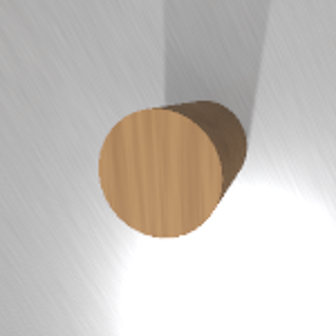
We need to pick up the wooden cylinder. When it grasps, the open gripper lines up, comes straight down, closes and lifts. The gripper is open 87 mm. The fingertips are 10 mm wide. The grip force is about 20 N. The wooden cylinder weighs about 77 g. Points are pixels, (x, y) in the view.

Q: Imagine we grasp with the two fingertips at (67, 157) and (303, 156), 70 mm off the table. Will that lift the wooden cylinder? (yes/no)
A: yes
